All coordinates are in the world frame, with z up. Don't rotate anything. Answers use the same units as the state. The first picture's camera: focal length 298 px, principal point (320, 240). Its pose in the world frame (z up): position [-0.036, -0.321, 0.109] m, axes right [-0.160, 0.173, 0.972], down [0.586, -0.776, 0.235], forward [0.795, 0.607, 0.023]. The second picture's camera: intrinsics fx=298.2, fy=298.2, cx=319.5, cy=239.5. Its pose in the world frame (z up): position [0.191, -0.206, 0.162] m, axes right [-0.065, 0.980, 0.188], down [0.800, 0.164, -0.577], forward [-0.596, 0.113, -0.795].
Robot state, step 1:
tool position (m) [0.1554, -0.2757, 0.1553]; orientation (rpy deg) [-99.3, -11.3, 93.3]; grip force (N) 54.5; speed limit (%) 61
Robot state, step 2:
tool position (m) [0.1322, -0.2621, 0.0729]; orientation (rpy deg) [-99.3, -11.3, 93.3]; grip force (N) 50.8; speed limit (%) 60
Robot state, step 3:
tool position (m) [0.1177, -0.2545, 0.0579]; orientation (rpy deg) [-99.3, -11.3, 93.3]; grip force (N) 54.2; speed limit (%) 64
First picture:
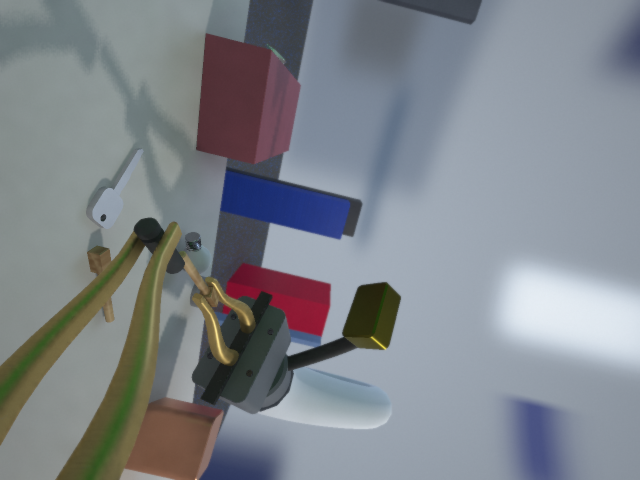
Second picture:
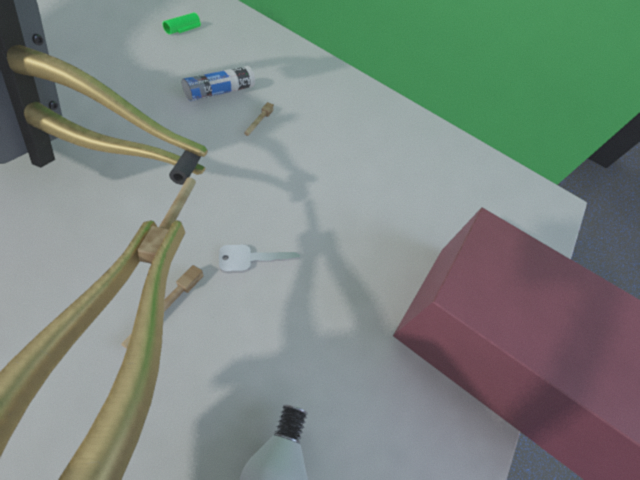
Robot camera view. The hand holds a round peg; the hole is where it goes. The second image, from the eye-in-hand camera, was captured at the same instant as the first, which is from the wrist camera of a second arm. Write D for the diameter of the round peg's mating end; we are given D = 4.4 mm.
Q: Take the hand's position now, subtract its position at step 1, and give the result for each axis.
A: [-0.0377, 0.0212, -0.0974]
